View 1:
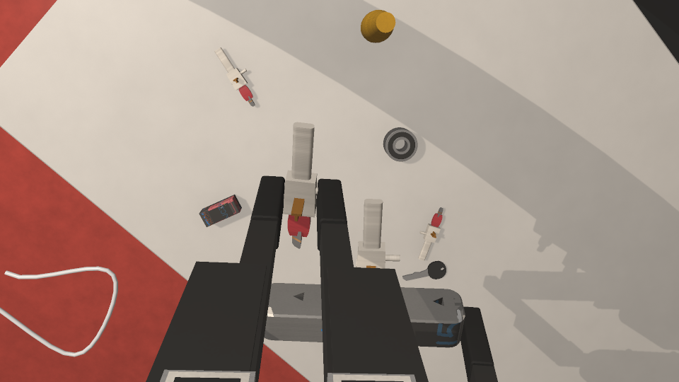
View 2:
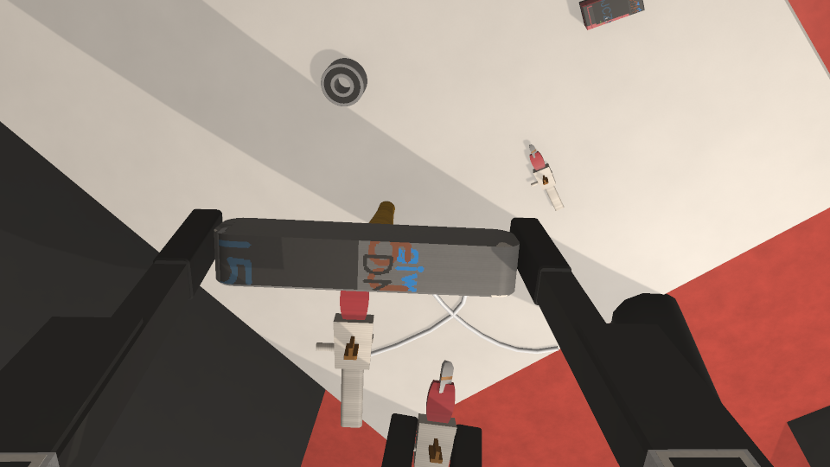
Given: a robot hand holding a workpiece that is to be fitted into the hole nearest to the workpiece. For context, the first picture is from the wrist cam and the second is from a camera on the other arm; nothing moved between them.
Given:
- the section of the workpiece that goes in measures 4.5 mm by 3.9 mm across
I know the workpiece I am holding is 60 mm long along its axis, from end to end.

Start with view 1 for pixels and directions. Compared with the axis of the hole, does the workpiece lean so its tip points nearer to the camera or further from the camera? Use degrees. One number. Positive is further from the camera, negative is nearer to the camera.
7.5
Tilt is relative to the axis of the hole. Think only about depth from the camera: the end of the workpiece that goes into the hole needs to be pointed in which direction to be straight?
Toward the camera
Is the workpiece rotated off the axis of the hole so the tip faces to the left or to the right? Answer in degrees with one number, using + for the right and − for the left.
-4.5
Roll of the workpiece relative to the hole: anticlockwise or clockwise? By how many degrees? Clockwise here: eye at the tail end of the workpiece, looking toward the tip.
Hard to tell from this view: somewhere between 19.0° clockwise and 14.0° anticlockwise. I'd look again from closer, or from another side.
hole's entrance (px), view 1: [300, 296]
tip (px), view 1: [297, 246]
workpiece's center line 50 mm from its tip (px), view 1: [302, 149]
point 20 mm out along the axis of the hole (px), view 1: [297, 262]
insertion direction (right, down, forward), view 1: [0.00, 0.85, 0.53]
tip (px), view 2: [447, 361]
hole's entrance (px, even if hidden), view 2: [454, 282]
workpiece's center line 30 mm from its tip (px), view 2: [433, 445]
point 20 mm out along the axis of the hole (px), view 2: [449, 340]
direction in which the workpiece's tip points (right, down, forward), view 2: [0.15, -0.98, -0.14]
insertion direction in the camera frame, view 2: [0.05, -0.96, -0.26]
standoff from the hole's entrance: 28.2 mm
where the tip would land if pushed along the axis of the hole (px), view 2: [452, 281]
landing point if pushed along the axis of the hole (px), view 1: [301, 295]
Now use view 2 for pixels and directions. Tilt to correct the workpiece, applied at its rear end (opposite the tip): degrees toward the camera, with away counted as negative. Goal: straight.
-7.2°
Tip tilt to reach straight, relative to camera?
7.2° toward the camera.
